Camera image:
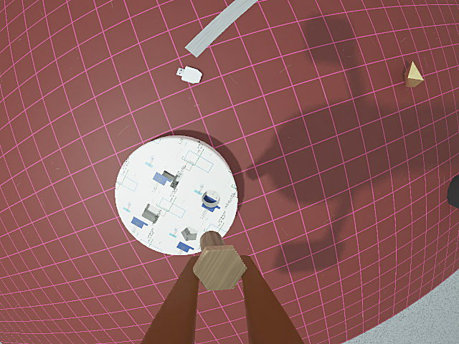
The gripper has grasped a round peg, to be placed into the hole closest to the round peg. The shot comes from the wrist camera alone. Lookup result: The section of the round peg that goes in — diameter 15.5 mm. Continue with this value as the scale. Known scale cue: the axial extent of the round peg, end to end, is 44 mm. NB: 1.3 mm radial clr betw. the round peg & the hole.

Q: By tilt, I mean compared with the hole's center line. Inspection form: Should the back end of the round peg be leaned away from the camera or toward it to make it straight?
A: The back end should be leaned 7° away from the camera.

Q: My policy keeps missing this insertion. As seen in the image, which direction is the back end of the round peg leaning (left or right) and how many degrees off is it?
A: Right, 7 degrees

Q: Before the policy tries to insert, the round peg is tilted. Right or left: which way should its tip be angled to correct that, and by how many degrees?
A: Right, 7 degrees

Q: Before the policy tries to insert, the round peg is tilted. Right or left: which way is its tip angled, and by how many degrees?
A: Left, 7 degrees
